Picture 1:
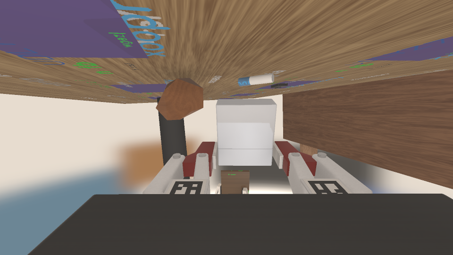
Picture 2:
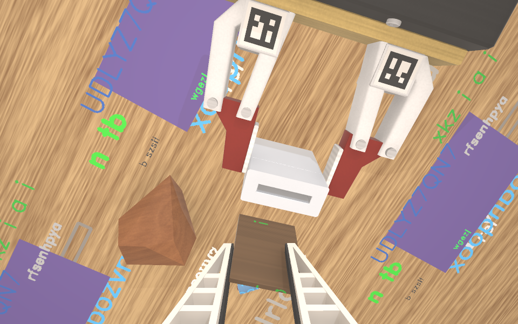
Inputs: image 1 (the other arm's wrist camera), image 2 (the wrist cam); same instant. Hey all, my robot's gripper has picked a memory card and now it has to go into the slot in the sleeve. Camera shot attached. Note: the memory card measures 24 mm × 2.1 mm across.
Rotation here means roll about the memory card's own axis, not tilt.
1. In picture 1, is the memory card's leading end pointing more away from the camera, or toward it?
Toward
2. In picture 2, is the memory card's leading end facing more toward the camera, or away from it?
Away
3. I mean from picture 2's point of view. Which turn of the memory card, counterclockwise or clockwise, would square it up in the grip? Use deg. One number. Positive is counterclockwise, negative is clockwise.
15
